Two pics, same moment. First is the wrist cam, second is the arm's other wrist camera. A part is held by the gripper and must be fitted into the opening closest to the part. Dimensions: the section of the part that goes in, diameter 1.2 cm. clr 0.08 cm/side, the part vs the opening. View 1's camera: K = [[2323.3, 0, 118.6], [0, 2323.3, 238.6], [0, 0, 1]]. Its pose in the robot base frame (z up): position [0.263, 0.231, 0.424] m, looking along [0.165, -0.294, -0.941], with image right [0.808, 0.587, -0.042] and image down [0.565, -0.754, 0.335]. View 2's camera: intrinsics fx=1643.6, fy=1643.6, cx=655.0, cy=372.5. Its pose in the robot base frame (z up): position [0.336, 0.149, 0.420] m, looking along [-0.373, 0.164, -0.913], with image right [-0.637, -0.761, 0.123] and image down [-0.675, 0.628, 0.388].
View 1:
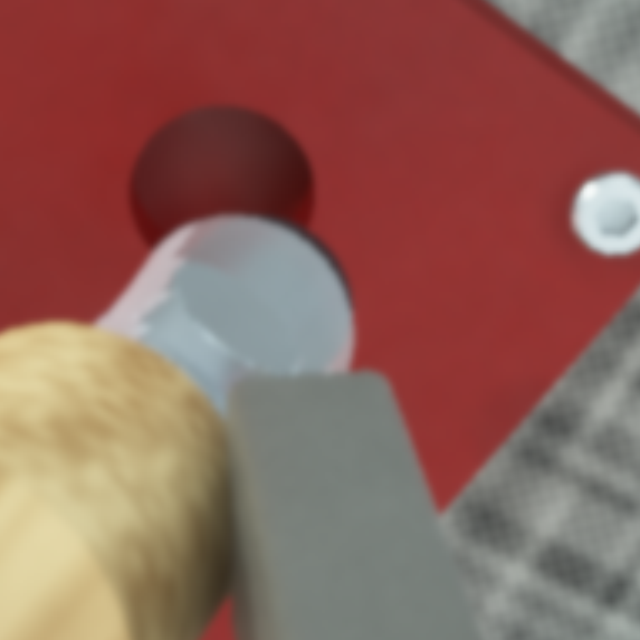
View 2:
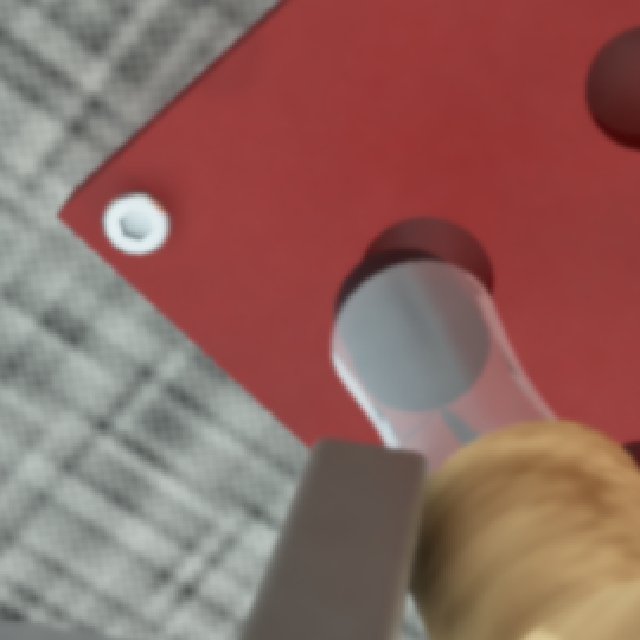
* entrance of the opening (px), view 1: (222, 194)
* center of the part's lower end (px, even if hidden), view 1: (268, 299)
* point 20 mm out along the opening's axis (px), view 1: (221, 292)
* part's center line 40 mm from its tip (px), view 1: (61, 513)
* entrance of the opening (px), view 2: (426, 281)
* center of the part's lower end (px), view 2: (396, 303)
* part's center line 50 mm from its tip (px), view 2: (583, 634)
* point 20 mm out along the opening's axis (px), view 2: (425, 356)
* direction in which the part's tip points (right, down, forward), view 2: [-0.38, -0.48, 0.79]
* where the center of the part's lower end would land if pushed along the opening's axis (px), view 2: (399, 252)
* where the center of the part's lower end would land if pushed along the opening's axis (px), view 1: (264, 227)
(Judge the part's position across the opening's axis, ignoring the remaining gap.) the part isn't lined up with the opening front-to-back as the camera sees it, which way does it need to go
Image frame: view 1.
forward, toward the camera
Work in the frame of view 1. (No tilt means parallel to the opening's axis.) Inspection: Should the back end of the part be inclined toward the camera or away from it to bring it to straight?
The back end should be inclined 5° away from the camera.
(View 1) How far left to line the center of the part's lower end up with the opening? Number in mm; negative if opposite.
+3
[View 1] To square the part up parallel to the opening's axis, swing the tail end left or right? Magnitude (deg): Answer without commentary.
right, 16 deg
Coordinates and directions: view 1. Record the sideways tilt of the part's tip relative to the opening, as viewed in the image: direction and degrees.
Right, 16°
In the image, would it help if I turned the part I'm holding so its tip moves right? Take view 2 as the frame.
Yes
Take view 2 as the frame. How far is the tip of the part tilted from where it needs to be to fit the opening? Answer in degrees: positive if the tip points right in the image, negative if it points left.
-16°
